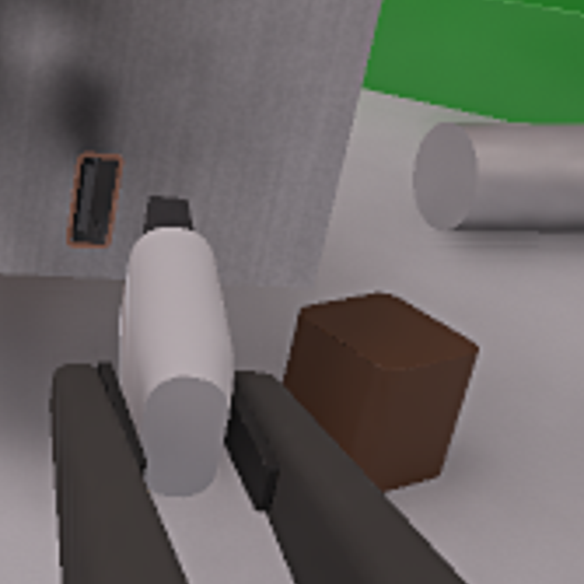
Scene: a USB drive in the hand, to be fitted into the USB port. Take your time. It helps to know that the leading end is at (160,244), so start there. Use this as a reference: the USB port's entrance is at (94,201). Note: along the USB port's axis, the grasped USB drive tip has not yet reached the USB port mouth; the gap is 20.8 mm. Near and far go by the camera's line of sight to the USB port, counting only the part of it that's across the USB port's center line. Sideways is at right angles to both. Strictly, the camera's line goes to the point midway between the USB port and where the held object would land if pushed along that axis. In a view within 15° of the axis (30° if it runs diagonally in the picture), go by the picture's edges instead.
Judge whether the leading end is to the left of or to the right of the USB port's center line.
right

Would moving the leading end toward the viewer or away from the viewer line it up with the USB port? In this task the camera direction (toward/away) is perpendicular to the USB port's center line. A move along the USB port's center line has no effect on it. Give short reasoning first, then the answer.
Leading end at (160,244), USB port at (94,201)
Gap along the axis ≈ 20.8 mm
Pushed straight in, it lands at (125,176)
Its miss has a component of 9.8 px toward the viewer
Scale that way ≈ 6.85 px/mm
Offset = 9.8 / 6.85 = 1.4 mm
So: away

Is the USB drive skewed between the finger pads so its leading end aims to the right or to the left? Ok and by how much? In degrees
10° right

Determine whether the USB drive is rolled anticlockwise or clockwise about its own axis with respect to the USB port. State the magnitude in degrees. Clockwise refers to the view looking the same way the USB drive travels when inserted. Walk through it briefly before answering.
Across its leading end, its midline runs from (140,241) to (180,246)
Matched to the USB port, that would run from (140,241) to (180,246)
So it's rolled about 0°
So: 0°

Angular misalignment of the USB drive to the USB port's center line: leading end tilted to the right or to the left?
right

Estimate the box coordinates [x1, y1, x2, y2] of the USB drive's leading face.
[133, 194, 189, 292]

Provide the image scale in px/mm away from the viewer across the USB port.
6.8
